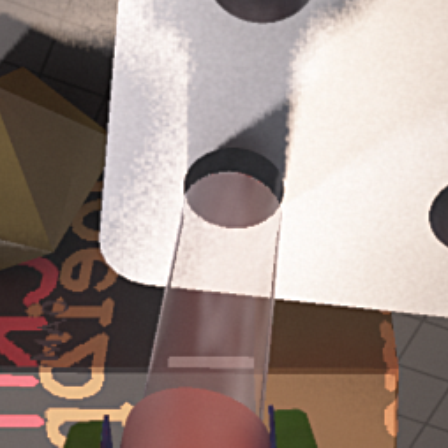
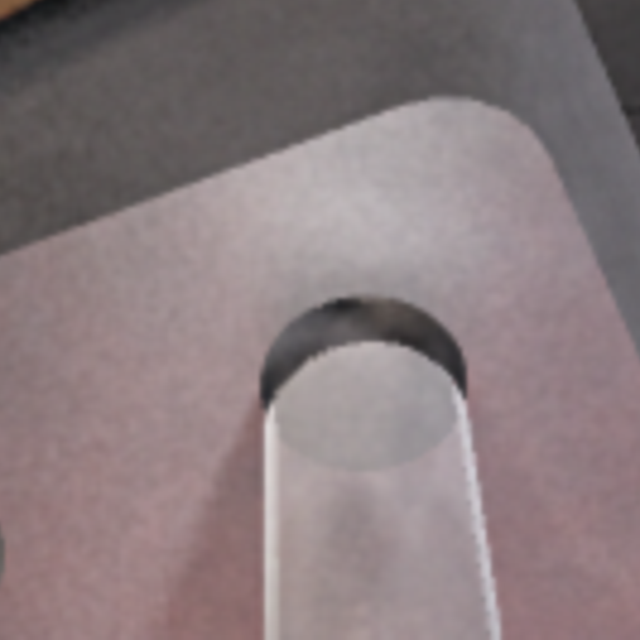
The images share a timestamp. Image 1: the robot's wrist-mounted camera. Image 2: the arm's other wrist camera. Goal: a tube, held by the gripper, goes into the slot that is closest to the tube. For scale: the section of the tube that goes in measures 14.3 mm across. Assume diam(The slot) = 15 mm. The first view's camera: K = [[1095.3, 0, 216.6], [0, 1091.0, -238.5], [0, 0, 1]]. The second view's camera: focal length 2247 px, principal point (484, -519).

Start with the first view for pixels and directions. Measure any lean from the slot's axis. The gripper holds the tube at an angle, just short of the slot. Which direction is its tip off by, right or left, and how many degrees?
Right, 4.8 degrees
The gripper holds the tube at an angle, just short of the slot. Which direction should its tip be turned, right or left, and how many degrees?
Left, 4.8 degrees
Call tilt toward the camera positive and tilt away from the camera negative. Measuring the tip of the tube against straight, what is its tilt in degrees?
+2.5°
